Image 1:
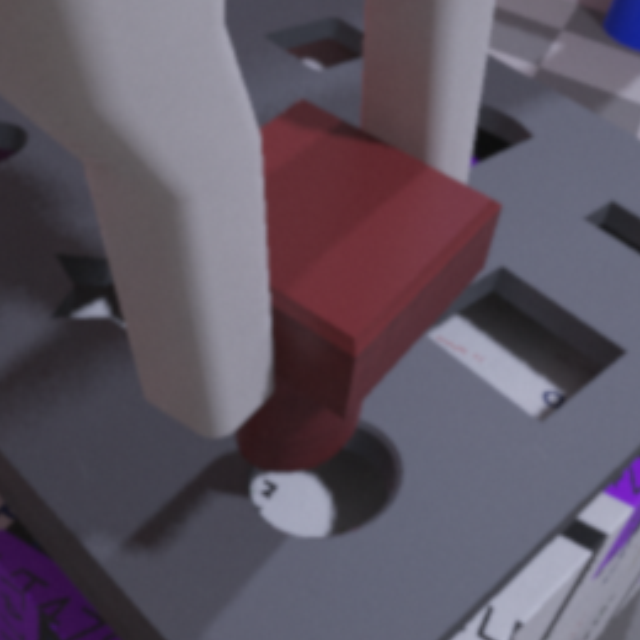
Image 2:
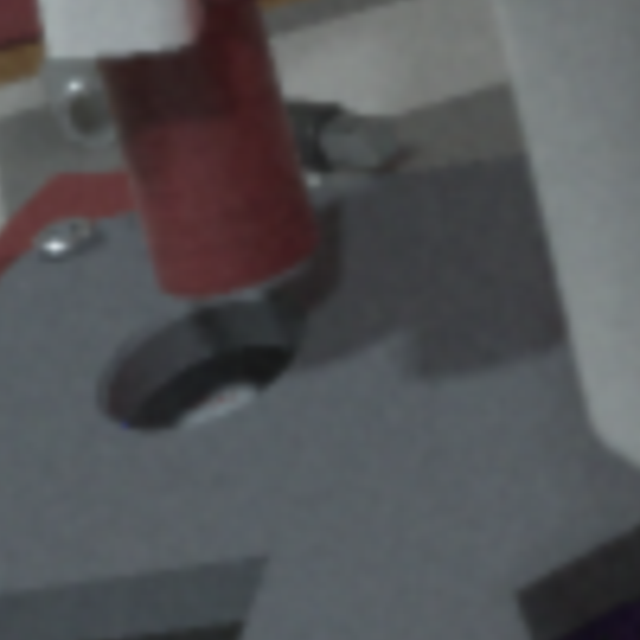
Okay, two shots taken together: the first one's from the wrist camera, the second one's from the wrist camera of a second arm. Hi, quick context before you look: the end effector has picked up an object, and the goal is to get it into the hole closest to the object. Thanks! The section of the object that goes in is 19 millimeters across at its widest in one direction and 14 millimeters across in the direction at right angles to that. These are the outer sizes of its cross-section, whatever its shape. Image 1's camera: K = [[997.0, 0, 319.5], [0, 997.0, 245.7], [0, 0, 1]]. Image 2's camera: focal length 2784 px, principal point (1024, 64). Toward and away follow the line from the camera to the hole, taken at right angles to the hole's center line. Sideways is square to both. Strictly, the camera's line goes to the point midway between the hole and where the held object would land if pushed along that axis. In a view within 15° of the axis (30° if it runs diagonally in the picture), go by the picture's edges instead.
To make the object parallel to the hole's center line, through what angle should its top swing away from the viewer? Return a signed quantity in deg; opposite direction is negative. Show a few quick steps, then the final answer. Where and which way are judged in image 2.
If it were straight, the object would be seen about 64° from end-on
It's seen about 74° from end-on
Its top leans 74 - 64 = 10° away from the viewer, so its lower end points toward the viewer
So: -10

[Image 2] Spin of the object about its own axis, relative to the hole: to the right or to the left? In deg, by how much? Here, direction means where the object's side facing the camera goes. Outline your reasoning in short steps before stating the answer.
Across its lower end, its midline runs from (158, 274) to (318, 240)
Matched to the hole, that would run from (161, 270) to (316, 244)
So it's rolled about 9° to the right
So: Right, 9 degrees

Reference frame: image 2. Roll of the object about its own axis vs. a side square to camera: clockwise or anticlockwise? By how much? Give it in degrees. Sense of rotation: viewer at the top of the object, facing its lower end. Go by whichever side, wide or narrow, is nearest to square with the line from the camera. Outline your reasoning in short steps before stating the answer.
Across its lower end, its midline runs from (158, 274) to (318, 240)
Square to the camera, that would run from (158, 279) to (318, 236)
So it's rolled about 11° clockwise
So: Clockwise, 11 degrees

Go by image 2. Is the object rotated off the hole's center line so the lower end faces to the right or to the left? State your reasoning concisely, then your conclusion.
Lower end at (239, 257)
10 mm back along its center line: (210, 150)
If it were straight, that would be at (207, 157)
The difference has a component of 4.9 px to the right
At about 12.12 px/mm, that's 4.9 / 12.12 = 0.4 mm
Its top leans asin(0.4 / 10) = 2° that way, so its lower end points to the left
So: Left
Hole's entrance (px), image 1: (326, 472)
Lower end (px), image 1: (299, 414)
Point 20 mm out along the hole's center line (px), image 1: (359, 363)
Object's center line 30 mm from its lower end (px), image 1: (320, 248)
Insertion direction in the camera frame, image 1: [-0.19, 0.78, 0.60]
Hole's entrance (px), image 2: (203, 356)
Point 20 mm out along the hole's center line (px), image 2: (138, 157)
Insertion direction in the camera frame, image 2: [0.15, 0.89, 0.43]
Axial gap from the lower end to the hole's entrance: 8.0 mm
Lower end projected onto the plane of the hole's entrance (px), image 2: (263, 335)
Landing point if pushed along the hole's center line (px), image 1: (288, 456)

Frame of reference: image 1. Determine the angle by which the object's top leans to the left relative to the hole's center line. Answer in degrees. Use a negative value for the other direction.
+4

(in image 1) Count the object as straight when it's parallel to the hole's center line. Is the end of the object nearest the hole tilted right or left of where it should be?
right
